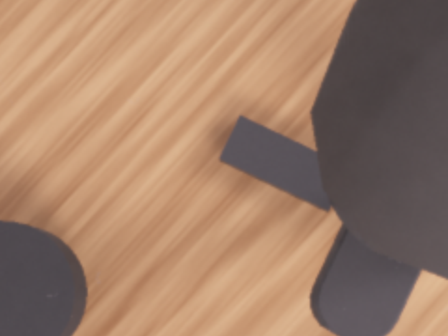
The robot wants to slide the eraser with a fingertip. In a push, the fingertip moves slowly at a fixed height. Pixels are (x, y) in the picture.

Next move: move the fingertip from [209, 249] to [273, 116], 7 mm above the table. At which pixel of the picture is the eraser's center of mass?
[284, 164]

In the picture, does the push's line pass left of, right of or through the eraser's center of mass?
Left of it

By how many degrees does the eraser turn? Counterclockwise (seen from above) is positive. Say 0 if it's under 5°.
-52
